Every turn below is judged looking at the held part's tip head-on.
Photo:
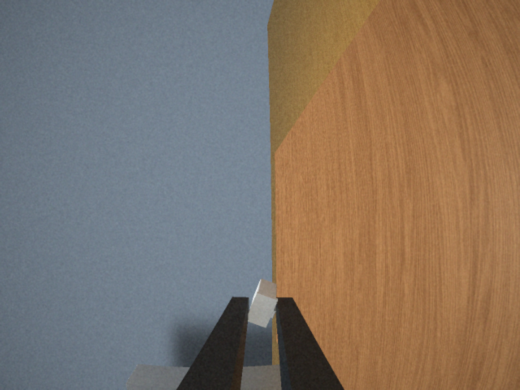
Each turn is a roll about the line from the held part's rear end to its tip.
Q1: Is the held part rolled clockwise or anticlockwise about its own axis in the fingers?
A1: anticlockwise
